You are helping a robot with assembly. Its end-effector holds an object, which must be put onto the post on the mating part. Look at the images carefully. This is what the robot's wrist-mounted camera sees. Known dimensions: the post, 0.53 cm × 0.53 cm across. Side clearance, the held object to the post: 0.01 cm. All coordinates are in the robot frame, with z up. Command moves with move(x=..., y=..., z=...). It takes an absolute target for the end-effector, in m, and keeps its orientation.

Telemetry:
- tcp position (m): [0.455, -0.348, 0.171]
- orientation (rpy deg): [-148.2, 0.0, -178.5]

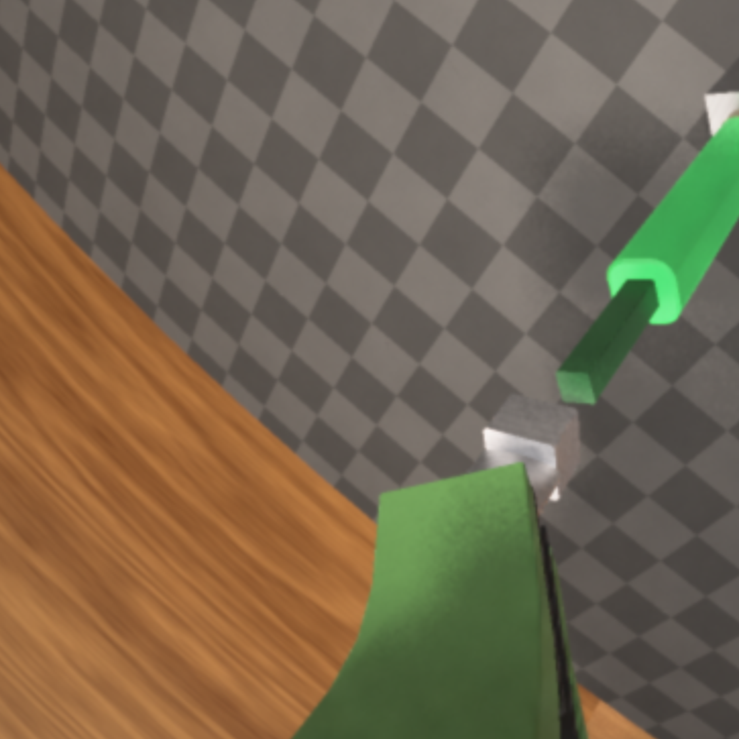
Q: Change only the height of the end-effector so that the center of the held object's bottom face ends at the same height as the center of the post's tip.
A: move(x=0.455, y=-0.348, z=0.163)
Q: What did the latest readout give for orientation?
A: [-148.2, 0.0, -178.5]
